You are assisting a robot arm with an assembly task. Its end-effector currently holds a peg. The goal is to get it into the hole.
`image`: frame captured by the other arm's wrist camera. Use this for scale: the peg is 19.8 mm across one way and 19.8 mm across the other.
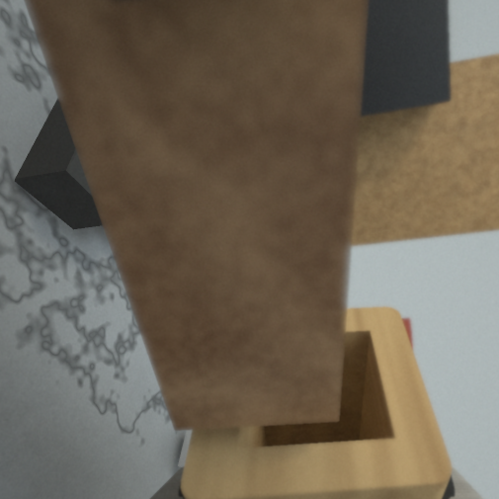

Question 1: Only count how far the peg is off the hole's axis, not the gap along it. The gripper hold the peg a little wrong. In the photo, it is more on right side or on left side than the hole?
Left side
